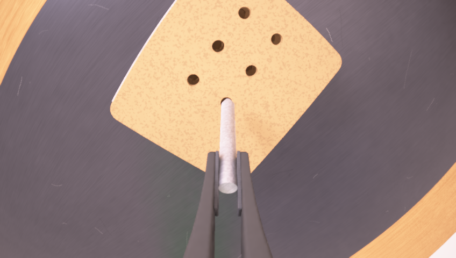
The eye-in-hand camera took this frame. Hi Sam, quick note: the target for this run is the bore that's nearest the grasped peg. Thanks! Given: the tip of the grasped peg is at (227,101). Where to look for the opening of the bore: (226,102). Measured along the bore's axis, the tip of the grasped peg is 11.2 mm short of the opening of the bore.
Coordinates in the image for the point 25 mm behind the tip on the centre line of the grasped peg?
(227,126)

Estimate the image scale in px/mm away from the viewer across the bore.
1.4

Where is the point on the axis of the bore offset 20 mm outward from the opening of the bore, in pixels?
(230,113)

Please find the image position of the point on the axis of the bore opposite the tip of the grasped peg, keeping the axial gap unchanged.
(228,108)

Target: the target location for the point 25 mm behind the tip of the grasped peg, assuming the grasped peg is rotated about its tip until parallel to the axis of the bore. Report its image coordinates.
(233,115)

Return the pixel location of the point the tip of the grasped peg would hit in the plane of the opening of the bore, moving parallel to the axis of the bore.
(226,95)

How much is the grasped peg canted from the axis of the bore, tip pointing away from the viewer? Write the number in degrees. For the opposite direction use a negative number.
-13

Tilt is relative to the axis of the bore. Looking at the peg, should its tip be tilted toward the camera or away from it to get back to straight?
away

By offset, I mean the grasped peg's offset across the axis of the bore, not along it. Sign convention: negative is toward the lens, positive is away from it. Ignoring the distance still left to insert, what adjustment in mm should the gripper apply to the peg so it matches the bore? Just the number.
5

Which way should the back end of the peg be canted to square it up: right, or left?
It should be canted right.

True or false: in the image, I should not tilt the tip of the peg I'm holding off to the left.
False

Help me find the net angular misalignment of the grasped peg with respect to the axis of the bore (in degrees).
17
